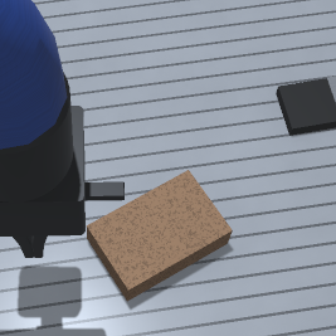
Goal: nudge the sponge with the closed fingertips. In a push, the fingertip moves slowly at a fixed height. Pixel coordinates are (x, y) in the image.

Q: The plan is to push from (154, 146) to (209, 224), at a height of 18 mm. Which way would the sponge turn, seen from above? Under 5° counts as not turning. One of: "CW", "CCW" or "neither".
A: CW
